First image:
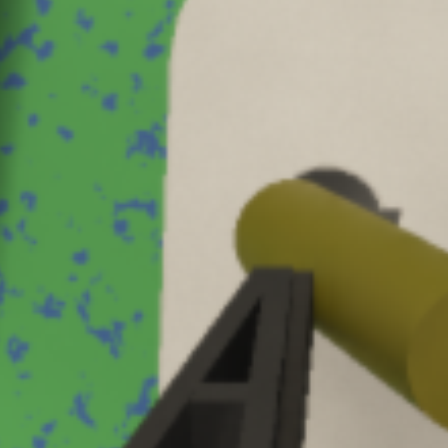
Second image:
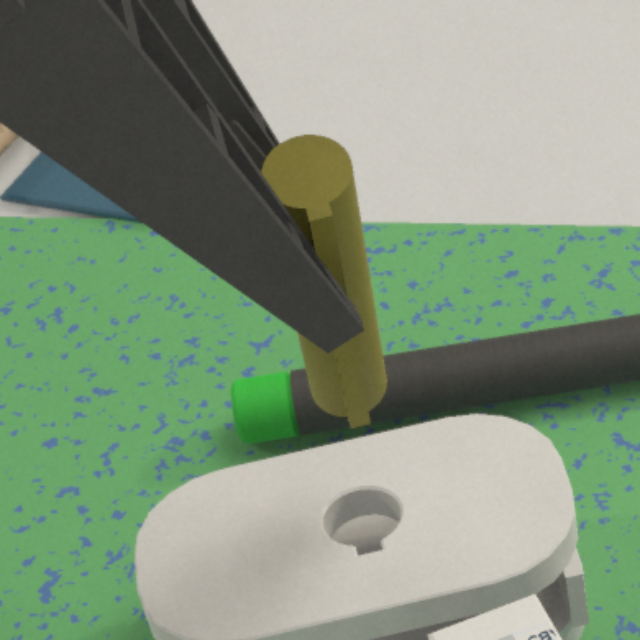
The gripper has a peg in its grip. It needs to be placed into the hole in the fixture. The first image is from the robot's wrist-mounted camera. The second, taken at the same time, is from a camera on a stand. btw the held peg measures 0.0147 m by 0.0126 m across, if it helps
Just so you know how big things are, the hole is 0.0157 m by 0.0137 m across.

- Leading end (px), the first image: (290, 237)
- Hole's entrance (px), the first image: (327, 224)
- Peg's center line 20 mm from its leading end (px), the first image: (344, 270)
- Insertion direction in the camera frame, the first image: [0.01, -0.22, 0.98]
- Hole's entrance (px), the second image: (361, 515)
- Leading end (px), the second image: (348, 383)
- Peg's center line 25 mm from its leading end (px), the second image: (332, 300)
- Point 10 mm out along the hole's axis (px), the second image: (351, 473)
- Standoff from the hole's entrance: 27.1 mm
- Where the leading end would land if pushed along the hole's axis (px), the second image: (375, 500)
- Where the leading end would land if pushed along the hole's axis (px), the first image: (305, 199)
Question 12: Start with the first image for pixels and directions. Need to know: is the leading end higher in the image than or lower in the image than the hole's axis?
Higher
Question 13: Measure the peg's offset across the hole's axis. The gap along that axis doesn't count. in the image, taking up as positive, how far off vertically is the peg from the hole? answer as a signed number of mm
+3.0 mm
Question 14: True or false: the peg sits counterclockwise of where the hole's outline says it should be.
True.
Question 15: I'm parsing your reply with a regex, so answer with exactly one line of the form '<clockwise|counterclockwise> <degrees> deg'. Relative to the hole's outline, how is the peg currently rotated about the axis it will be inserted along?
counterclockwise 3 deg
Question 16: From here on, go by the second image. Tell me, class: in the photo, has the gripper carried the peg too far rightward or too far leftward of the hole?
It has carried it too far rightward.
